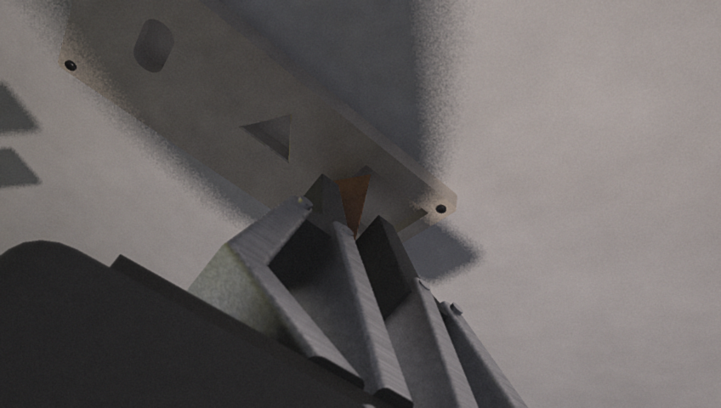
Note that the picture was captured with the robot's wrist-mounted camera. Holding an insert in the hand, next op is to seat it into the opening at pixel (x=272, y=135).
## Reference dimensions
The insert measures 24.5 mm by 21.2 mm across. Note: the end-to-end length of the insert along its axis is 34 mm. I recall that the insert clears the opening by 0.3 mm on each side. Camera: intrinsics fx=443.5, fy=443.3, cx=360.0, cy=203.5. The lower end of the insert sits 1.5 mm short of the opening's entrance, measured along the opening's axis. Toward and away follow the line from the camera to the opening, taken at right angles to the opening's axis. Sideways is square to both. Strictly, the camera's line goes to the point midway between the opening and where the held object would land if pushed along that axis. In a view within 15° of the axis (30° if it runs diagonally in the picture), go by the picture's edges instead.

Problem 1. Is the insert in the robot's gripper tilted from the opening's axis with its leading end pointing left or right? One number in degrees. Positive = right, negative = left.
-2
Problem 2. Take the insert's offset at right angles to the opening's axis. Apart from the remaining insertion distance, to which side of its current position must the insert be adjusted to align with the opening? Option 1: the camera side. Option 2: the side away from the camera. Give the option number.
1
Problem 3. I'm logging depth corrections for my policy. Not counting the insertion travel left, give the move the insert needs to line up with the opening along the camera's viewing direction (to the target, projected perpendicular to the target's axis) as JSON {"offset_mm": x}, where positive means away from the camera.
{"offset_mm": -7.3}
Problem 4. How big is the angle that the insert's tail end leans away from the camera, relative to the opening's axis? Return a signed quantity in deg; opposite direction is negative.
-1
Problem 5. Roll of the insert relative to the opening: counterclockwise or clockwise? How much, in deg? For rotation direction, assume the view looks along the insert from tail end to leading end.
0 degrees
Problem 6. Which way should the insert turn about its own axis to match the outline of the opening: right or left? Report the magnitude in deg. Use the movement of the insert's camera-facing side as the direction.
0 degrees
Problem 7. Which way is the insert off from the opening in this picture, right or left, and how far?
Right, 41.7 mm
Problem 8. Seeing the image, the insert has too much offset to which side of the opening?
The right
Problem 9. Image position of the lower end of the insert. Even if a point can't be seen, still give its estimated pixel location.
[351, 188]
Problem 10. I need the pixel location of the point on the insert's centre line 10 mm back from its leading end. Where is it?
[347, 203]
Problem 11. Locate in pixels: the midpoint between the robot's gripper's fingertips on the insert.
[342, 219]
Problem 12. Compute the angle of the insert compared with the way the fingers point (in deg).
29
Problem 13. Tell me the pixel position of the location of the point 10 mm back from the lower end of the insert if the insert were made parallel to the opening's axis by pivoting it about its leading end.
[346, 203]
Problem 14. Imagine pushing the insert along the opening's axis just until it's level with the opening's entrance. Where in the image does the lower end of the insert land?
[352, 186]
